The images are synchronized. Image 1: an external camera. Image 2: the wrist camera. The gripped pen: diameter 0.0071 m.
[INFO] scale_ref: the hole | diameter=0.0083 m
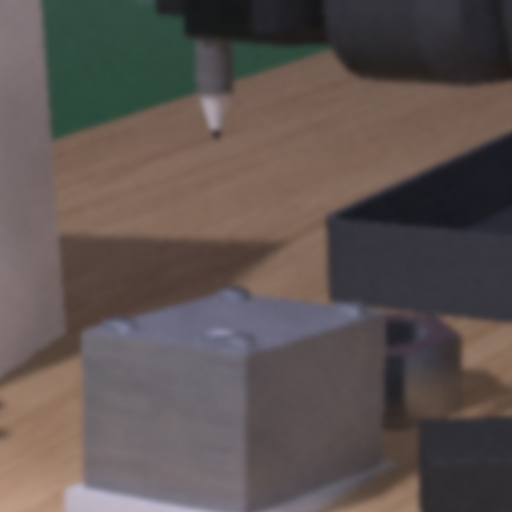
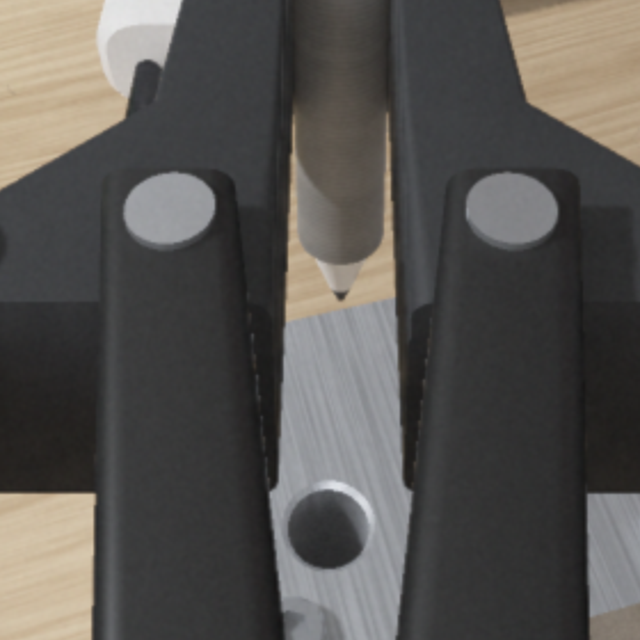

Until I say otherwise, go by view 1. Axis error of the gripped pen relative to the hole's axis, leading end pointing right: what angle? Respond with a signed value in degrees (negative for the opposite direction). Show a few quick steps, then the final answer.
Leading end at (216, 140)
10 mm back along its center line: (215, 86)
If it were straight, that would be at (217, 86)
The difference has a component of 2.0 px left
At about 5.27 px/mm, that's 2.0 / 5.27 = 0.4 mm
Its rear end leans asin(0.4 / 10) = 2° that way, so its leading end points right
=> 2
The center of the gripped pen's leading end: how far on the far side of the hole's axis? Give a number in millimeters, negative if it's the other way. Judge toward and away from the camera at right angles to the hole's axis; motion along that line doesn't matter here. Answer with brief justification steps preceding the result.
View 1: leading end at (216, 140), hole at (215, 335)
View 2: leading end at (340, 297), hole at (328, 525)
Let g be the gap along the axis, d the offset away from view 1's camera, and s the offset to the right in view 1
s ≈ 0.0 mm
In view 1 it looks 36.9 mm out along the axis: 0.98 g + 0.2 d = 36.9
In view 2 it looks 0.5 mm across the axis (right is positive): 0.62 d + 0.78 s = 0.5
Solving: g = 37.5 mm, d = 0.8 mm
=> 0.8
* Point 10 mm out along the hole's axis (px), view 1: (216, 284)
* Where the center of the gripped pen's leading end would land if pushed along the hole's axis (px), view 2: (333, 519)
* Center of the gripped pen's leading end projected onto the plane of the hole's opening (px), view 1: (215, 334)
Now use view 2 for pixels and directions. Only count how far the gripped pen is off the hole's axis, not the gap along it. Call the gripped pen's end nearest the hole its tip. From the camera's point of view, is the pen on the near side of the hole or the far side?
The far side.
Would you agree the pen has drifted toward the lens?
No
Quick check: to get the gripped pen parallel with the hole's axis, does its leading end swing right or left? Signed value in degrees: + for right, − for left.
-1
